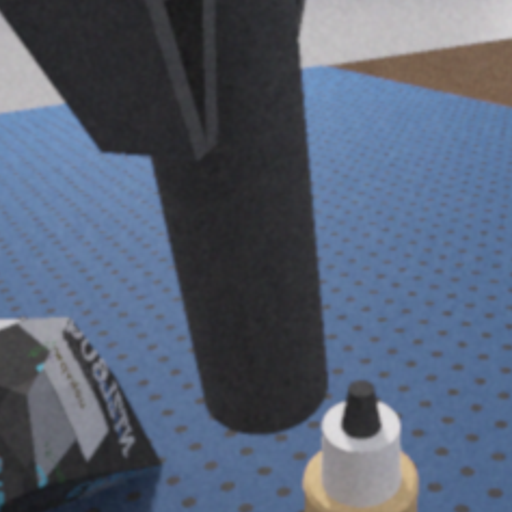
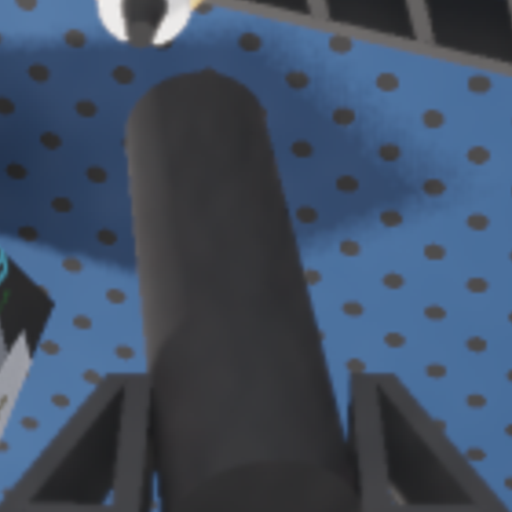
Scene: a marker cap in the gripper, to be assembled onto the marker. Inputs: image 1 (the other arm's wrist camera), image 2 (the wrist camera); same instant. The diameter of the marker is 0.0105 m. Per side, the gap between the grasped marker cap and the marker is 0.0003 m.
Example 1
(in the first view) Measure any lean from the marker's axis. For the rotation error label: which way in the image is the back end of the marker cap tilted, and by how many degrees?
Left, 2.7°
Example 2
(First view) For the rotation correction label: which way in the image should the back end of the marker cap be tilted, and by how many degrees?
Right, 2.7°
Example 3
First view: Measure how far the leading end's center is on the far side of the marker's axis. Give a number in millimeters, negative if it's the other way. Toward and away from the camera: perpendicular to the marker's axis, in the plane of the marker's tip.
-1.9
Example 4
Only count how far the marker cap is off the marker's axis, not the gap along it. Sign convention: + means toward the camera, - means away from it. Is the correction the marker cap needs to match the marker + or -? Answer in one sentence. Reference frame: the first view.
The correction is -.
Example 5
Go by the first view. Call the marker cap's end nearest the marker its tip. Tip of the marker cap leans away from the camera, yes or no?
Yes
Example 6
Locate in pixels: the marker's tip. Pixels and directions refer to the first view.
(361, 388)
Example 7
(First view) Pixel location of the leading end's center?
(266, 387)
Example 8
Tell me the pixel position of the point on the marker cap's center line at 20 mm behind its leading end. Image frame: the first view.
(245, 252)
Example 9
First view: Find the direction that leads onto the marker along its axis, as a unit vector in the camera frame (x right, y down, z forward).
[0.00, 0.86, 0.50]
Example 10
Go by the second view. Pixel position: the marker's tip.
(140, 35)
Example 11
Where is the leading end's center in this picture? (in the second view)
(195, 130)
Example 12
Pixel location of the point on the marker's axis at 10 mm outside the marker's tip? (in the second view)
(133, 90)
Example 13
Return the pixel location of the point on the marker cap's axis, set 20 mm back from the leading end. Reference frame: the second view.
(217, 260)
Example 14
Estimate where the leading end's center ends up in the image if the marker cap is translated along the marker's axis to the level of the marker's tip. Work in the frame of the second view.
(196, 117)
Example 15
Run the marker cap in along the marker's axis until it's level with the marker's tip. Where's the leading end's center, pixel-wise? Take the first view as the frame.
(267, 402)
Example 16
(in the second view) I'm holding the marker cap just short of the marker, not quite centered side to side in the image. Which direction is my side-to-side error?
Rightward.
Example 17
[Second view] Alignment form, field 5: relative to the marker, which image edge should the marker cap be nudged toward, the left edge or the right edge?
Left edge
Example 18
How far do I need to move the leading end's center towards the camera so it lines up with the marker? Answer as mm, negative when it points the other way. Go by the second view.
9.3
